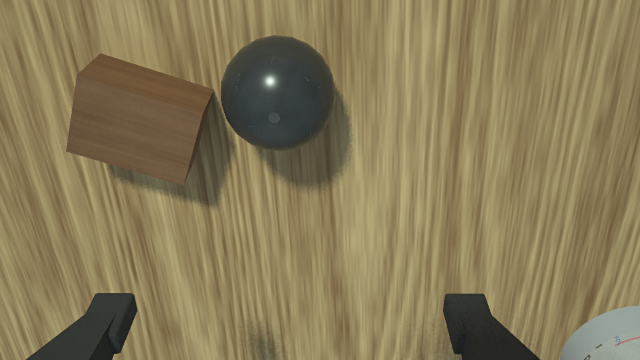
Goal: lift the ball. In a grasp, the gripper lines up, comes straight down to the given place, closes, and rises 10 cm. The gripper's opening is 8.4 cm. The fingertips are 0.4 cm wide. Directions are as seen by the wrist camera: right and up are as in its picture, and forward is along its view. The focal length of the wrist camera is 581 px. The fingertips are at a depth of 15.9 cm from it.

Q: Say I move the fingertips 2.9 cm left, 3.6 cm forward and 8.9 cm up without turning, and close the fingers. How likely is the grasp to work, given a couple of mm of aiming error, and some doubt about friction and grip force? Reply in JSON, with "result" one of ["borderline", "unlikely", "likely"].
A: {"result": "unlikely"}
